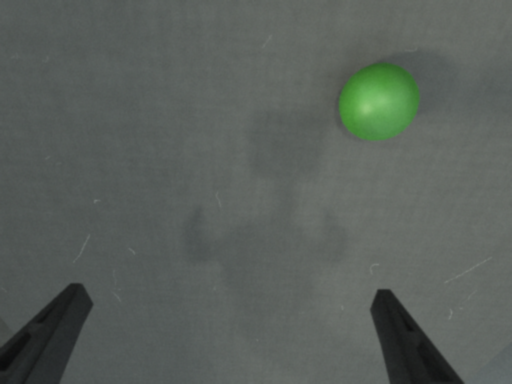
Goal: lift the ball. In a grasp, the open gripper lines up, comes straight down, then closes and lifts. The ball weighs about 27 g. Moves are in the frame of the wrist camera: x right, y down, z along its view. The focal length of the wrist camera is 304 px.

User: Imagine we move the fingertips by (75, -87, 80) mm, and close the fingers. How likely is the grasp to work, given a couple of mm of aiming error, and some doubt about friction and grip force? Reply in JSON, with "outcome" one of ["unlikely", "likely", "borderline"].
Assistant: {"outcome": "likely"}

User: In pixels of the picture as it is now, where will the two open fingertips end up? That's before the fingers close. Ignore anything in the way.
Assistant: (290, 99) and (448, 100)

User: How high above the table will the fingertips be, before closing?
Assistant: 25 mm

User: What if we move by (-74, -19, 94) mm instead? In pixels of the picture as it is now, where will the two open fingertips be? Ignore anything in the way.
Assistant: (53, 213) and (197, 215)

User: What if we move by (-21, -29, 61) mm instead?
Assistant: (113, 199) and (288, 201)

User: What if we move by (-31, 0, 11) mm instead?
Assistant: (19, 284) and (274, 288)

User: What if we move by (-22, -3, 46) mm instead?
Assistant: (95, 255) and (289, 258)

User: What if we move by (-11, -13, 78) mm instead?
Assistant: (143, 225) and (301, 228)

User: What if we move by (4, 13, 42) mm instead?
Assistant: (147, 290) and (346, 294)
